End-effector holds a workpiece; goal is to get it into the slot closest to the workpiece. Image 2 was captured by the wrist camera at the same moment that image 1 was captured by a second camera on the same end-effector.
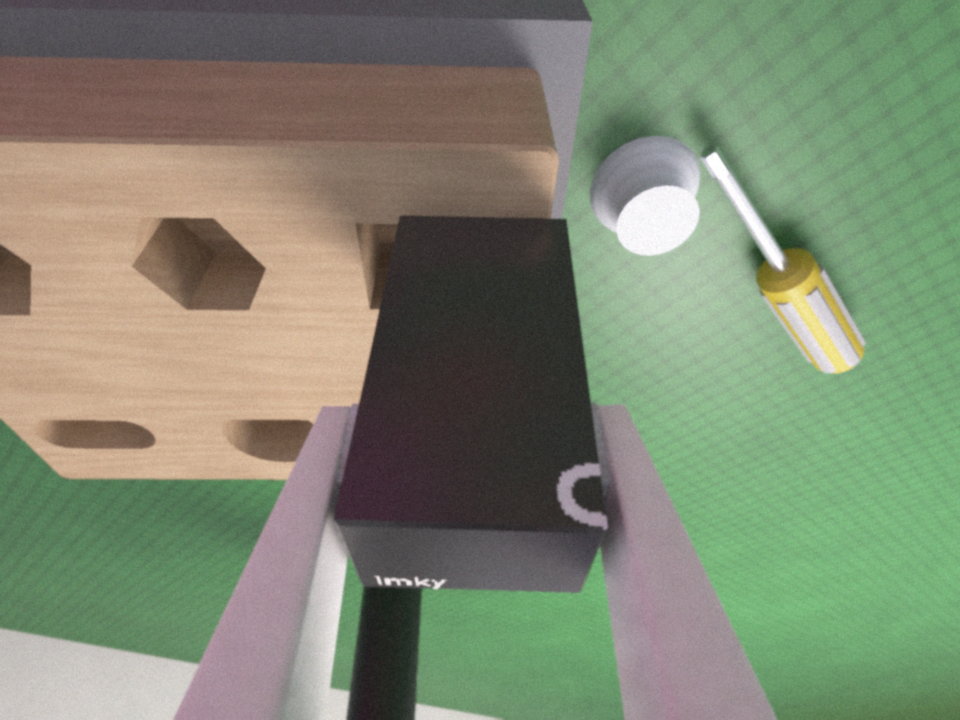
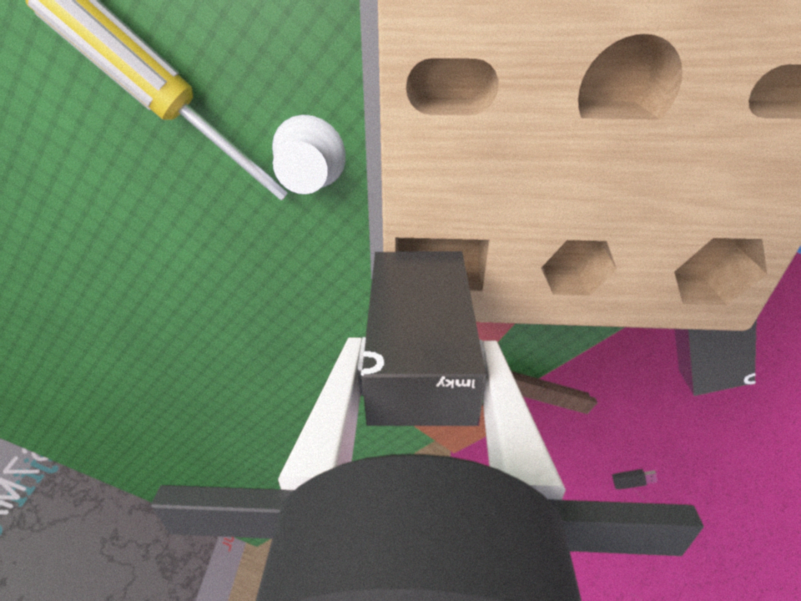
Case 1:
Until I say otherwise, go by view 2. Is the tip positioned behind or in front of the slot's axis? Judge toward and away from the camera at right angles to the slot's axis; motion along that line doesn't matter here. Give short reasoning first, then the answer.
View 2: tip at [418, 274], slot at [440, 265]
View 1: tip at [482, 258], slot at [443, 270]
Let g be the gap along the axis, d the offset away from view 2's camera, and s the offset to the right in view 2
s ≈ -9.6 mm
In view 2 it looks 3.6 mm out along the axis: 0.54 g + 0.84 d + 0.04 s = 3.6
In view 1 it looks -3.4 mm out along the axis: 0.62 g - 0.78 d + 0.09 s = -3.4
Solving: g = 1.0 mm, d = 4.1 mm
=> behind
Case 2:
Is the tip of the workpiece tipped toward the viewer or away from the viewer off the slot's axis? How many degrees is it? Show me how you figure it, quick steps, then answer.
Tip at [418, 274]
50 mm back along its center line: [421, 352]
If it were straight, that would be at [415, 353]
The difference has a component of 1.1 px toward the viewer
At about 2.1 px/mm, that's 1.1 / 2.1 = 0.5 mm
Its tail end leans asin(0.5 / 50) = 1° that way, so its tip points away from the viewer
=> away, 1 degree
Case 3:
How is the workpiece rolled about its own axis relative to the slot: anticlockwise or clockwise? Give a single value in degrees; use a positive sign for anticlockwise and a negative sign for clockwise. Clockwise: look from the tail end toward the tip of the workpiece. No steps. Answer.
1
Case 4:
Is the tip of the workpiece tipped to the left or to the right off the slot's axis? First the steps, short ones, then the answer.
Tip at [418, 274]
50 mm back along its center line: [421, 352]
If it were straight, that would be at [415, 353]
The difference has a component of 5.5 px to the right
At about 2.87 px/mm, that's 5.5 / 2.87 = 1.9 mm
Its tail end leans asin(1.9 / 50) = 2° that way, so its tip points to the left
=> left
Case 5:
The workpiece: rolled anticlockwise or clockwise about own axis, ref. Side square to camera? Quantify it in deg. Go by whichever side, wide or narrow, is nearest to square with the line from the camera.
clockwise, 2 degrees
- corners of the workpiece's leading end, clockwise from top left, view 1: [403, 216], [563, 219], [552, 295], [412, 292]
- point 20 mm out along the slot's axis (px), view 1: [440, 328]
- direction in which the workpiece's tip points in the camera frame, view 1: [0.03, -0.75, 0.66]
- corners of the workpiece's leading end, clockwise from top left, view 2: [376, 252], [460, 251], [457, 295], [378, 295]
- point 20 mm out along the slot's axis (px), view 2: [441, 292]
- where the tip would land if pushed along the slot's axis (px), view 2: [418, 273]
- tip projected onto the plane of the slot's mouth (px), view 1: [482, 256]
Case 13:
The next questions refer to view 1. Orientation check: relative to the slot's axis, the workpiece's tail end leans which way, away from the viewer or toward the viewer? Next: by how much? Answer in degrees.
away, 1 degree
